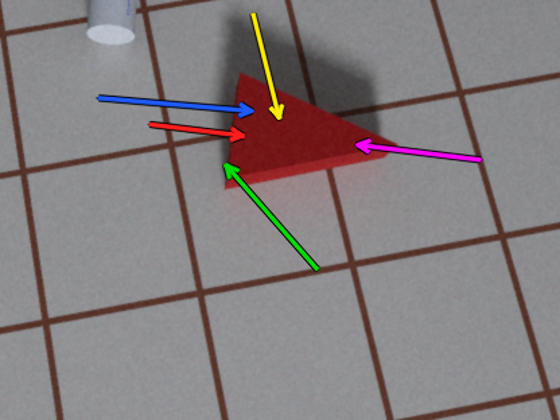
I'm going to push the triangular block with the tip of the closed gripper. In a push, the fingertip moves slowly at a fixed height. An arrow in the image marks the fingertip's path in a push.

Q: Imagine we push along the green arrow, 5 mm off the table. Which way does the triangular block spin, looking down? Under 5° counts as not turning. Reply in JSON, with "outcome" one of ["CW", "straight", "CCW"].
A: {"outcome": "CW"}
